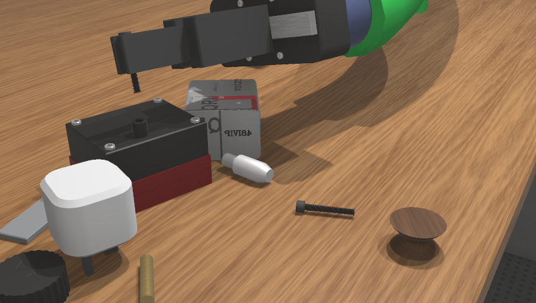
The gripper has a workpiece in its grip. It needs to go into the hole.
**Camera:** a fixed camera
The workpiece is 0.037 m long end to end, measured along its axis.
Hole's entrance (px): (139, 120)
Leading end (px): (137, 92)
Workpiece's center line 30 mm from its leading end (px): (126, 43)
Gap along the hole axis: 18 mm
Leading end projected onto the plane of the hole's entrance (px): (140, 119)

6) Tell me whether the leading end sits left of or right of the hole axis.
Right

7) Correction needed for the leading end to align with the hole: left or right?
Left

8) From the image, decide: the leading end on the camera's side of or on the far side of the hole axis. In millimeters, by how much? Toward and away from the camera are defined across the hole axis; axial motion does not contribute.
Far side, 1 mm

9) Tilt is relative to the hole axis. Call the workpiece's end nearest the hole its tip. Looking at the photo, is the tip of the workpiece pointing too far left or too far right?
It's pointing too far right.

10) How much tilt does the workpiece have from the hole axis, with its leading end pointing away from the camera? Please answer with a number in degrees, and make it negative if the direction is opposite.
-17

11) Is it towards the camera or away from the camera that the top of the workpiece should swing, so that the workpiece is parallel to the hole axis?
Towards
